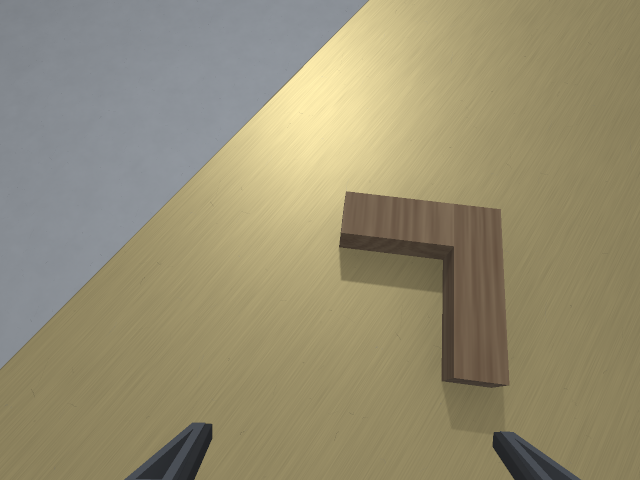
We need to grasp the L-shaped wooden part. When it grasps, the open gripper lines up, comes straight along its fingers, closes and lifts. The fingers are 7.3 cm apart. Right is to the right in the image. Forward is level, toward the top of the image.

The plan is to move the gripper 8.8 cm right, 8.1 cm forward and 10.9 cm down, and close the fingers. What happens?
The fingers miss it, and close on air.

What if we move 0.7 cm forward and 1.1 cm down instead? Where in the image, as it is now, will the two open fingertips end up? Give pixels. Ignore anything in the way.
(224, 402) and (473, 409)

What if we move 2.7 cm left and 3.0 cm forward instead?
(130, 314) and (383, 322)

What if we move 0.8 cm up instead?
(205, 431) and (504, 440)

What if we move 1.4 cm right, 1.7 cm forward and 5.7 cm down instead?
(284, 378) and (464, 383)

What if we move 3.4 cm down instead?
(235, 426) and (452, 433)
